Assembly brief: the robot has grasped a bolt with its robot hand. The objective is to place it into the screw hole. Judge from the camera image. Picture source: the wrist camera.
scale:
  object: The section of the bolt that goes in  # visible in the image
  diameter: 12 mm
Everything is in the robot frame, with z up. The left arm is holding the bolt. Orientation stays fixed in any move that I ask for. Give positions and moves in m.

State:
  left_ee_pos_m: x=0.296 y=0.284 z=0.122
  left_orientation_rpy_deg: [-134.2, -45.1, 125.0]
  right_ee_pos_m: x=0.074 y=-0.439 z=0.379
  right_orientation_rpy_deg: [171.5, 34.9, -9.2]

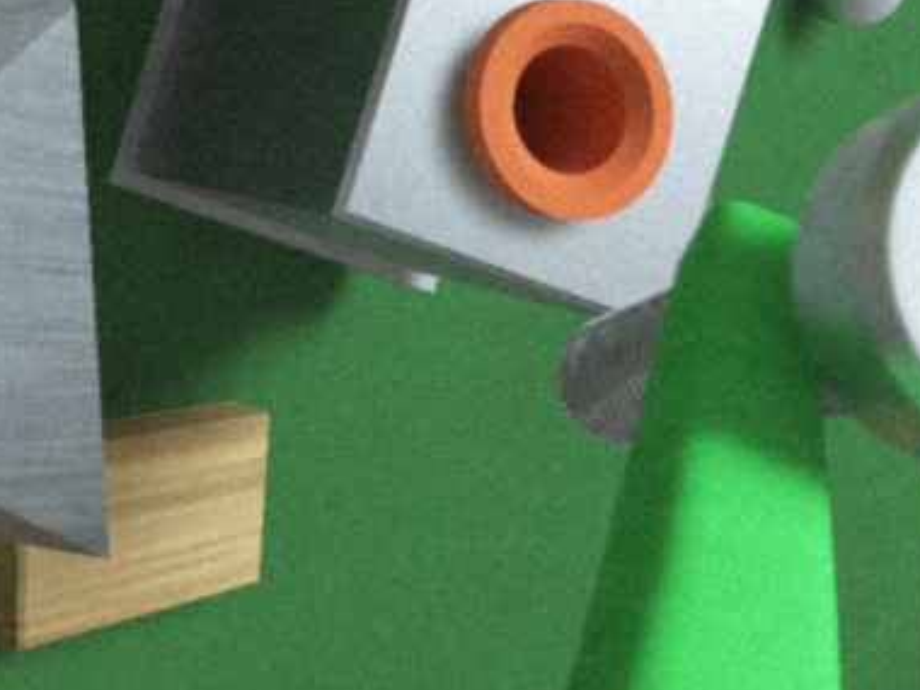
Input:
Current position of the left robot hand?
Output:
x=0.296 y=0.284 z=0.122
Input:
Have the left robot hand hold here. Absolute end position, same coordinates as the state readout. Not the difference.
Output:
x=0.296 y=0.284 z=0.122
